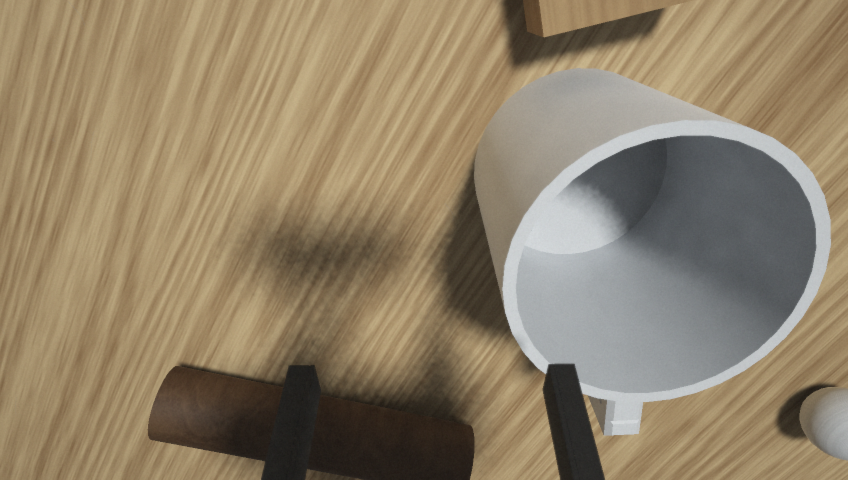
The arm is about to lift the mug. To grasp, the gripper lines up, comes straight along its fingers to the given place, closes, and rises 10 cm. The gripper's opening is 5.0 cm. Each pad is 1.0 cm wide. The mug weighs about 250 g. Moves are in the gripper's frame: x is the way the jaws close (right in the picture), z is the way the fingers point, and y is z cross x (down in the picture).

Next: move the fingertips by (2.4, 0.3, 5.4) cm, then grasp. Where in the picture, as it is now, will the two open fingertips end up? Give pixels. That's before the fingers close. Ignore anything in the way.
(427, 233) and (593, 232)

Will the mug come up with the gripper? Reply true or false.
true
